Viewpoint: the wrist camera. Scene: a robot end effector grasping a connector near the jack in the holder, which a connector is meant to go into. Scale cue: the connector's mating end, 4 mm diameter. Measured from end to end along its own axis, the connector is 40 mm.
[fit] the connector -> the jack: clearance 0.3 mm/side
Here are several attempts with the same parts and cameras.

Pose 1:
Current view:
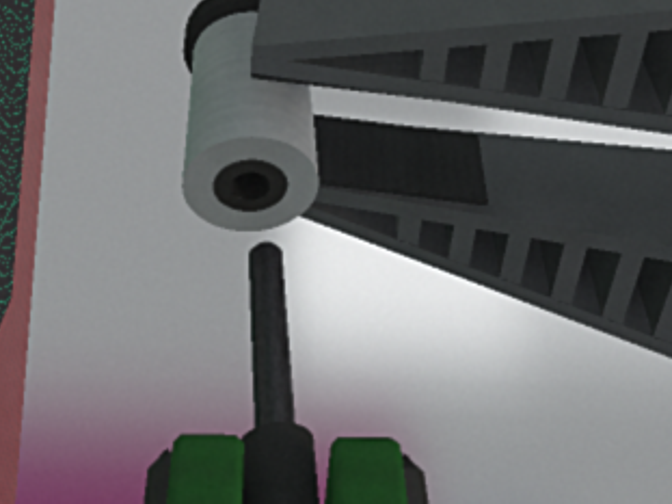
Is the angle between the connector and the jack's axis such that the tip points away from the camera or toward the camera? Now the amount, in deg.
0.4° toward
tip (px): (265, 249)
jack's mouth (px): (250, 185)

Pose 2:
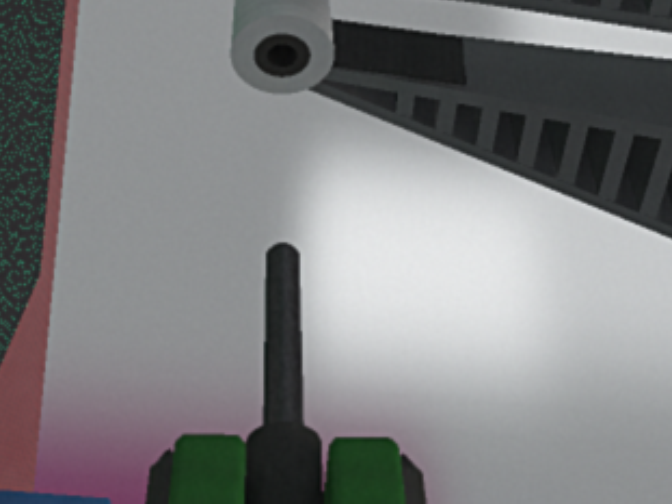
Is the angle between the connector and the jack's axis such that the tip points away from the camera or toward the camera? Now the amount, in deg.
0.0°
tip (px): (282, 250)
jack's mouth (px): (282, 55)

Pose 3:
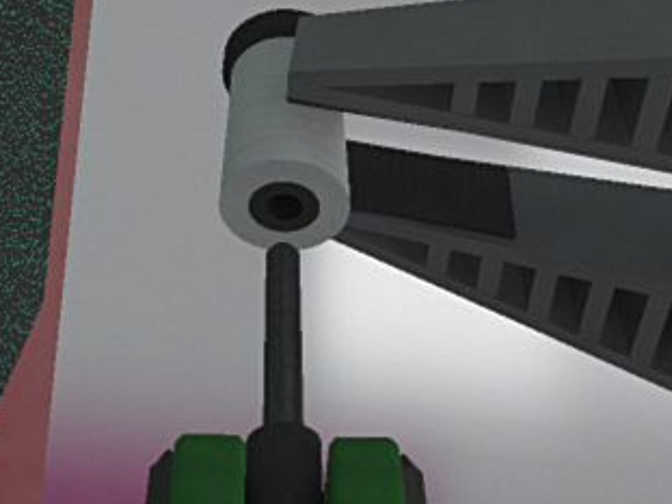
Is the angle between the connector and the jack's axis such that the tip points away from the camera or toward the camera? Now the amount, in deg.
0.6° toward
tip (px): (282, 250)
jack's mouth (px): (284, 207)

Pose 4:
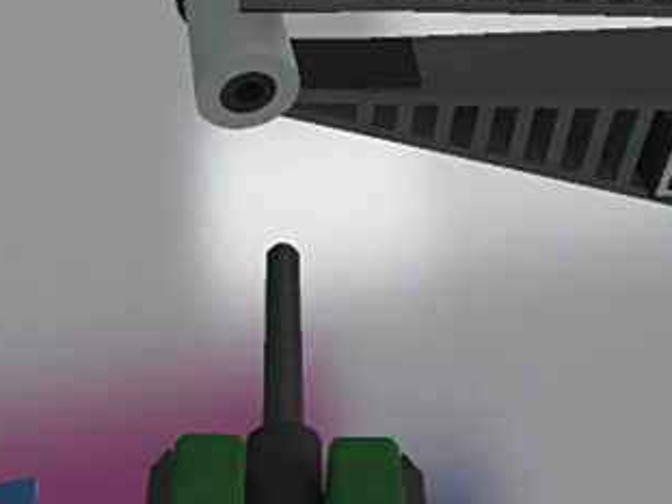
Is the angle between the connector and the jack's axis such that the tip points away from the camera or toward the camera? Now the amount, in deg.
4.5° away
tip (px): (282, 250)
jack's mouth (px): (248, 92)

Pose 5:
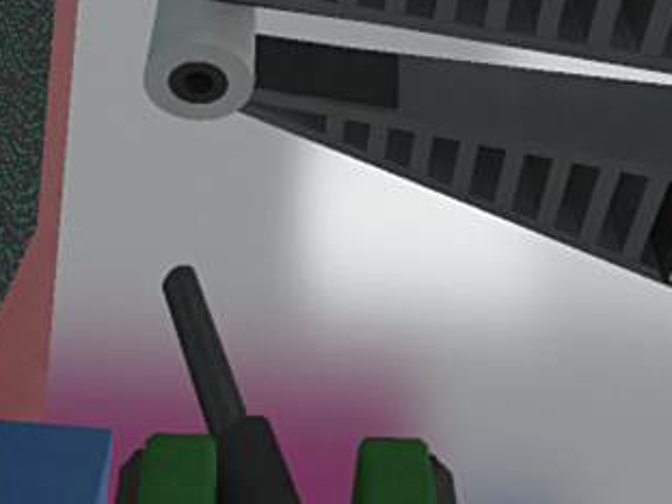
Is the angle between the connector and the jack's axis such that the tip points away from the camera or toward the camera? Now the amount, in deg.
10.6° away
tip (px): (177, 275)
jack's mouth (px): (198, 82)

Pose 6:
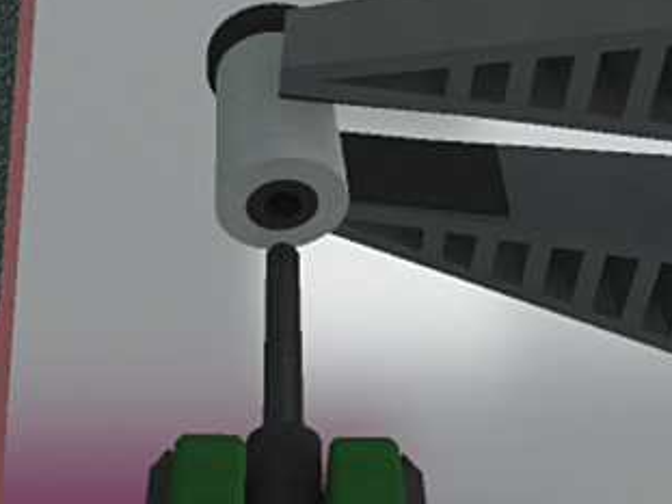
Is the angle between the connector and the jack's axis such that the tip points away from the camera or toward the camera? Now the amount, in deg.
0.3° away
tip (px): (282, 250)
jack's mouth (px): (282, 205)

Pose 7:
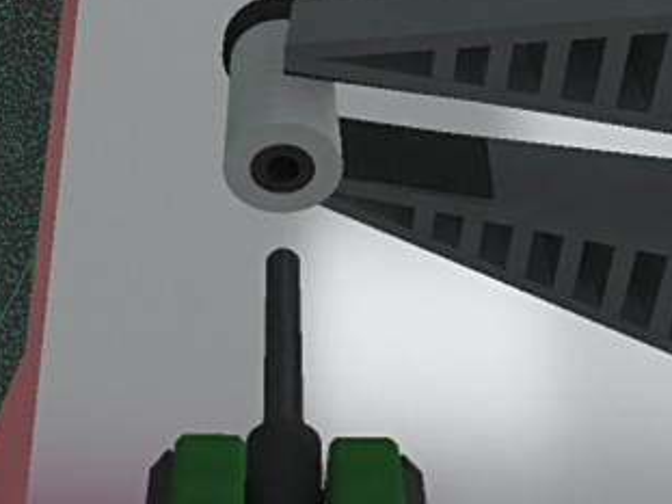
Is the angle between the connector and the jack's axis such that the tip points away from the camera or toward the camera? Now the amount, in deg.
0.1° away
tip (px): (283, 256)
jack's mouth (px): (282, 169)

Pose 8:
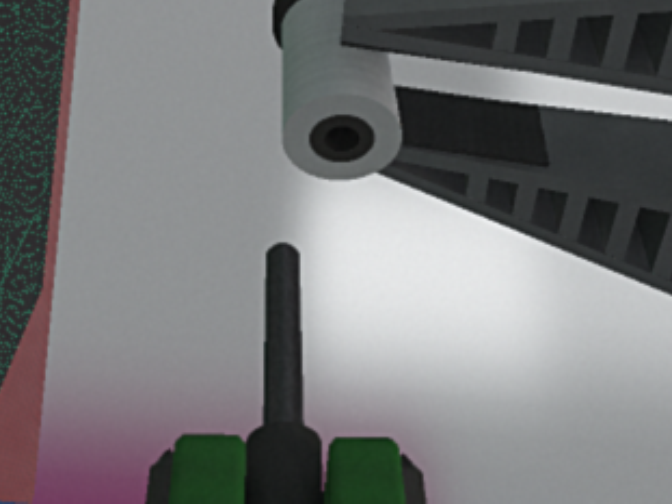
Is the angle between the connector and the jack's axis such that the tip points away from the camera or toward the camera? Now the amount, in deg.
0.0°
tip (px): (282, 250)
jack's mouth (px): (341, 138)
